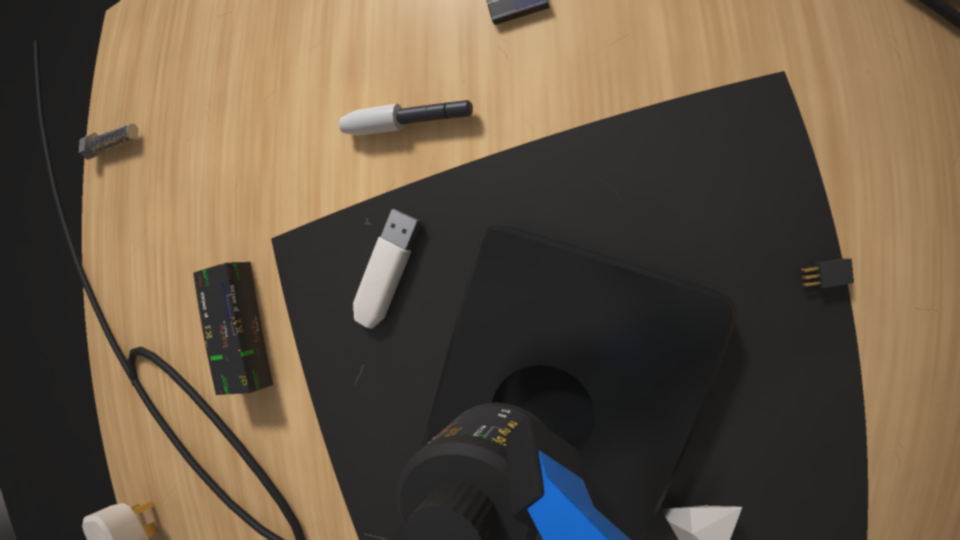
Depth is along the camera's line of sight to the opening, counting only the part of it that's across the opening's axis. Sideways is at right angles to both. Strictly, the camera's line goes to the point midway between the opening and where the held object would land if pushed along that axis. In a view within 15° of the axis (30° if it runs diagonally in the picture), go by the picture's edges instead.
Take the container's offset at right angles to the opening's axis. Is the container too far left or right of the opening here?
left

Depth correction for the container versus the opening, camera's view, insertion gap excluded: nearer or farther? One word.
nearer

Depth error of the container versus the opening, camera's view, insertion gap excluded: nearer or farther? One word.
farther

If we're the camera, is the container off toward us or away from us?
away from us
